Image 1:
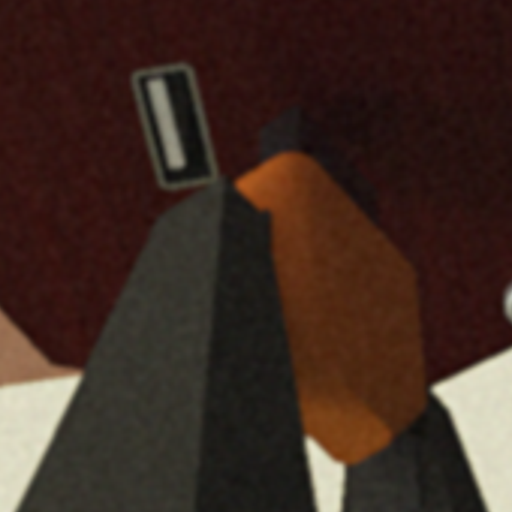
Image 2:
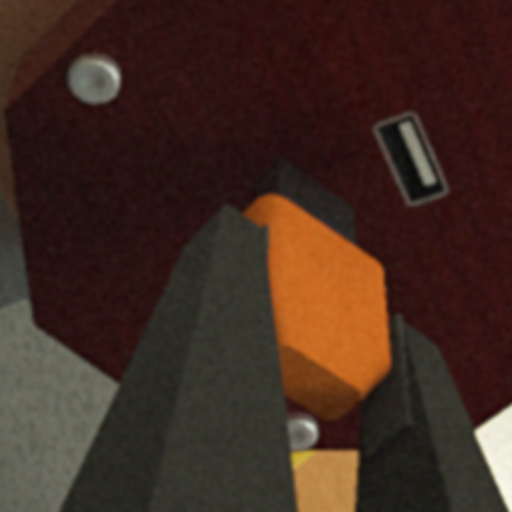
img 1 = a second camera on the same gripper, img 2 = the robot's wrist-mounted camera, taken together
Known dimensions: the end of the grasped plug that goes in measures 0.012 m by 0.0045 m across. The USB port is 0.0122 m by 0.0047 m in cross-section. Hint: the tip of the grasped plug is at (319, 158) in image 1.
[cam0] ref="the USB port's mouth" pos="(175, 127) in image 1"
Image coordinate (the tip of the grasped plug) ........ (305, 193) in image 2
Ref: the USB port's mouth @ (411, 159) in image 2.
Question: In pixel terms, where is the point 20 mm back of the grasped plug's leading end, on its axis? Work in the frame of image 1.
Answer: (323, 293)
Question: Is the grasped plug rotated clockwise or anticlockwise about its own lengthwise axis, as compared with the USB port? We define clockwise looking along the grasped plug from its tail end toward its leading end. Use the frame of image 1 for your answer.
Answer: Anticlockwise
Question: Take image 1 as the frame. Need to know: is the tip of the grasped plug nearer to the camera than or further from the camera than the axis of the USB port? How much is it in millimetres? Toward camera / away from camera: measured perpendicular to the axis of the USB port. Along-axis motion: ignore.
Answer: 0.2 mm further
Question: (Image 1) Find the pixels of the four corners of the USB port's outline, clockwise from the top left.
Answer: (135, 76), (186, 67), (214, 177), (164, 185)
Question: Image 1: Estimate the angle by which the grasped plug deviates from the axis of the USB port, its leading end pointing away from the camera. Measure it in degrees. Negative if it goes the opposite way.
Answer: 0.0
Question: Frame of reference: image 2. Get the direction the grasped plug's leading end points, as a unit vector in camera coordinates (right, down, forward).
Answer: [-0.01, -0.58, 0.82]
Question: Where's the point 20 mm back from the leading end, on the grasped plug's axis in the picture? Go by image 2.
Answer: (307, 294)
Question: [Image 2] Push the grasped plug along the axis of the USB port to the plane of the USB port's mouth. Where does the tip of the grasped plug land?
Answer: (305, 174)
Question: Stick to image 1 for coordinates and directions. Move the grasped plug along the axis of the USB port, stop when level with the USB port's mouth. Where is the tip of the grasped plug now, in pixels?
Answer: (318, 133)
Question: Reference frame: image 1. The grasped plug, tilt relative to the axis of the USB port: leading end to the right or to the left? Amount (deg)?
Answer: 0.0°
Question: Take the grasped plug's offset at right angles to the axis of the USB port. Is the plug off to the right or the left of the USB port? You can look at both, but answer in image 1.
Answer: It's off to the right.
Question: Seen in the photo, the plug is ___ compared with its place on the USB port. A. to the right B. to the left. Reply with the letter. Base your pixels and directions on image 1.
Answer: A
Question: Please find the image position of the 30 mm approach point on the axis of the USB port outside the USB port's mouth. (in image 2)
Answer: (429, 311)
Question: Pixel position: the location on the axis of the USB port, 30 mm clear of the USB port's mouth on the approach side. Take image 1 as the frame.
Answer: (158, 331)
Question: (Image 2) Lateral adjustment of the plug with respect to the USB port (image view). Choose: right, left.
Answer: Right
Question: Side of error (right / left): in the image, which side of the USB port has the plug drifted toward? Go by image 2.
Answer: Left
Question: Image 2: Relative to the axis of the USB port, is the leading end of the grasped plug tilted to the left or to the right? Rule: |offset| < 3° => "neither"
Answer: neither
